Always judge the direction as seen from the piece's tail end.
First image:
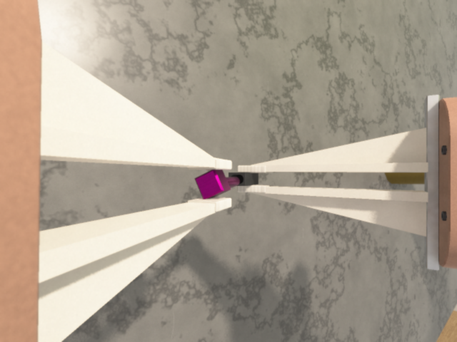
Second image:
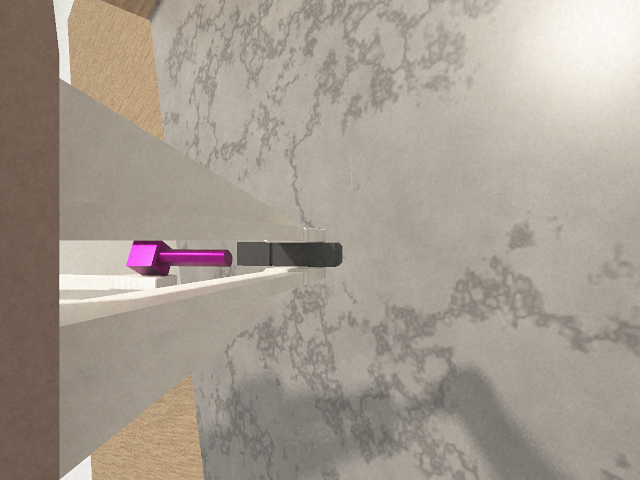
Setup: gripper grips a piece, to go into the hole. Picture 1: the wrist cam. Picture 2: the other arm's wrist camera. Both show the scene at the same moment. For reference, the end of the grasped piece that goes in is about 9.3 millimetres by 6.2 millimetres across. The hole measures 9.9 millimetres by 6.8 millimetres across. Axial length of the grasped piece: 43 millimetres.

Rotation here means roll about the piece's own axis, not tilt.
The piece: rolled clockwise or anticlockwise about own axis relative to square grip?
anticlockwise
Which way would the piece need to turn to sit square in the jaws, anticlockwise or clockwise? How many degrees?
clockwise, 25°
